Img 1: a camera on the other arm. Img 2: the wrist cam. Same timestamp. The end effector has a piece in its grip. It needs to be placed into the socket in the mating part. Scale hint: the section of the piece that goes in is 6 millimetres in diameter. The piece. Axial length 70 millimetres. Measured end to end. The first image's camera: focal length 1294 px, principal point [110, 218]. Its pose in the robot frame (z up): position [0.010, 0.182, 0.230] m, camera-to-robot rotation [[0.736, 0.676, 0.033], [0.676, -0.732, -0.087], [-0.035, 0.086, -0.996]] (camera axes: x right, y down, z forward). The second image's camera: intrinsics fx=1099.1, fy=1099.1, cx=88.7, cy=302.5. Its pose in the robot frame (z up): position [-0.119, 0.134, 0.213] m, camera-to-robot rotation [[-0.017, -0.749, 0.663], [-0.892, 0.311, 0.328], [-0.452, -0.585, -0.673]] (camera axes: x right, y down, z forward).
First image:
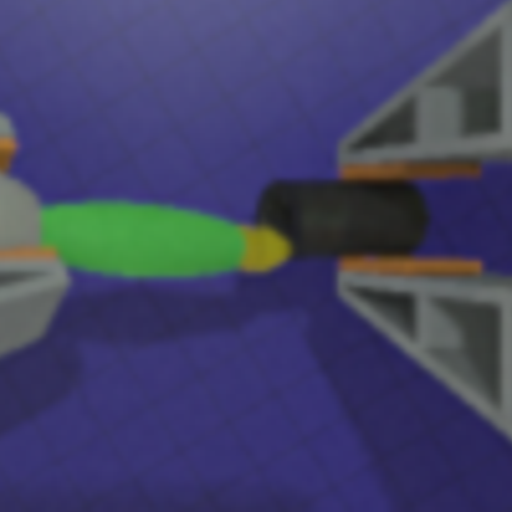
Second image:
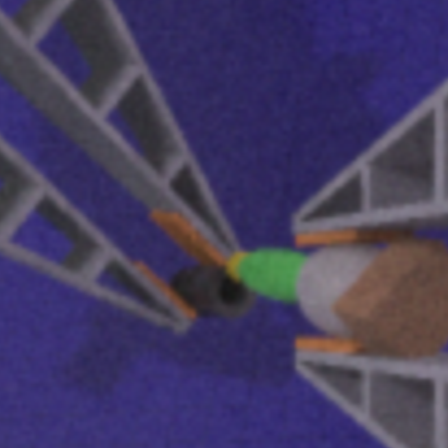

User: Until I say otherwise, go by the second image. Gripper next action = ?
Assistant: Swing the piece's tail end 7 degrees up in the image, pivoting on its leading end. Move the piece 5 mm down in the image. Then guide it straight in.
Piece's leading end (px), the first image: [283, 250]
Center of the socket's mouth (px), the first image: [278, 220]
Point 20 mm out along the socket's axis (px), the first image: [156, 223]
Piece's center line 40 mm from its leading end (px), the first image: [11, 230]
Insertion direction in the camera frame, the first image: [0.87, -0.02, 0.49]
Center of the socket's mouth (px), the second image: [232, 291]
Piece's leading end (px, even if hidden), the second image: [235, 264]
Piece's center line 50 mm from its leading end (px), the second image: [358, 292]
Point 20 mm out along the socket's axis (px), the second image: [274, 290]
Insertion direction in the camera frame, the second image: [-0.28, -0.01, 0.96]
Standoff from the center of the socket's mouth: 2 mm
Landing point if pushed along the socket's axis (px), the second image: [231, 265]
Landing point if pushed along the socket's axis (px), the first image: [293, 250]
